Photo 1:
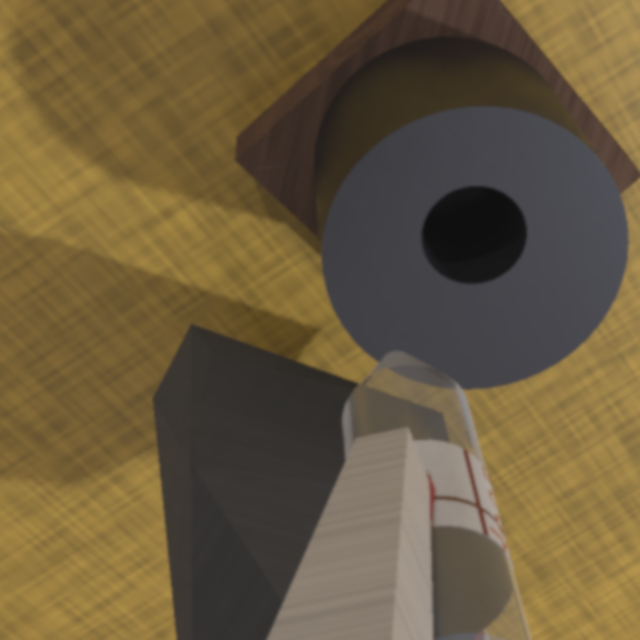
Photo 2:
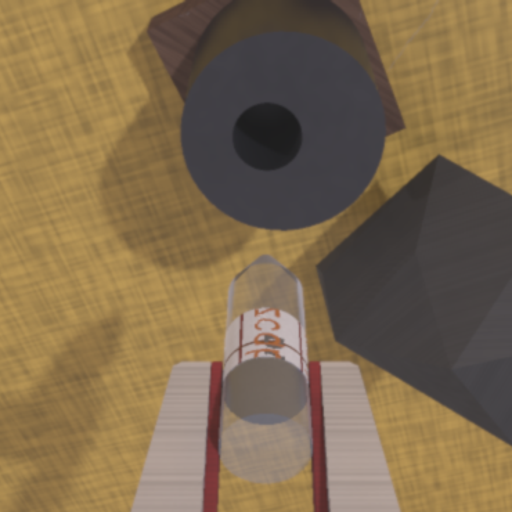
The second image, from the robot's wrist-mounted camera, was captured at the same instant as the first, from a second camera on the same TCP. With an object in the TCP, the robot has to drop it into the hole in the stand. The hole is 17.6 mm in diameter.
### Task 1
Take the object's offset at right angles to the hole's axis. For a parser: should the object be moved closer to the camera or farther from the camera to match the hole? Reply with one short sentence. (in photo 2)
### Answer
It should be moved closer to the camera.

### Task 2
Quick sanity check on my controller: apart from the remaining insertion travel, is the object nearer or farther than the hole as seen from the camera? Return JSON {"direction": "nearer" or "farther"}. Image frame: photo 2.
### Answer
{"direction": "farther"}
